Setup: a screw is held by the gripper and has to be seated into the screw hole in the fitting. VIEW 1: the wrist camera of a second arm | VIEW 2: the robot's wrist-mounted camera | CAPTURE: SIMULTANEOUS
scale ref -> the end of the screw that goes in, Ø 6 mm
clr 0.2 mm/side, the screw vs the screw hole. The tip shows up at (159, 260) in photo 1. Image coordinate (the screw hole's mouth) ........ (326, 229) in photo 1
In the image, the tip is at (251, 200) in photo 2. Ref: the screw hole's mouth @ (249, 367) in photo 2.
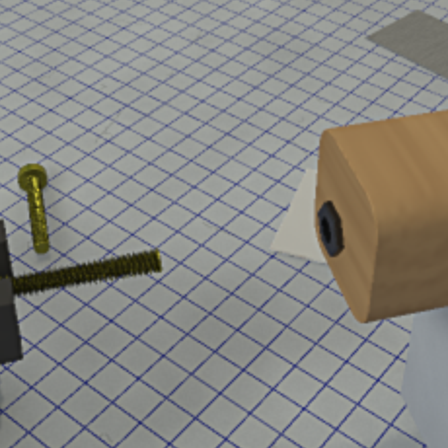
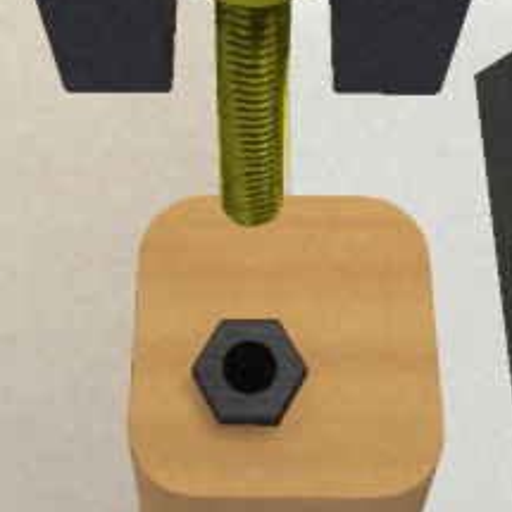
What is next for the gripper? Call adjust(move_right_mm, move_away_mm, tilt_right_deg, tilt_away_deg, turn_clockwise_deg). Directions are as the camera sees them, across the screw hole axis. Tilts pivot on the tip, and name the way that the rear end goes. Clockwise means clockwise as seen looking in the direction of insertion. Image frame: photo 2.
adjust(0.0, 0.0, 0, 0, 0)
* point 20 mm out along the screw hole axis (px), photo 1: (244, 244)
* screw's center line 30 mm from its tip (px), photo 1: (26, 284)
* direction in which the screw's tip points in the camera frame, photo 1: [0.97, -0.15, 0.20]
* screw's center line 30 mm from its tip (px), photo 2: (253, 11)
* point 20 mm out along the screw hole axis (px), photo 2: (250, 292)
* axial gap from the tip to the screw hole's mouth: 40.0 mm
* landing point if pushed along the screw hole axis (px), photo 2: (250, 367)
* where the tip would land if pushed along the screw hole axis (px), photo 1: (326, 230)
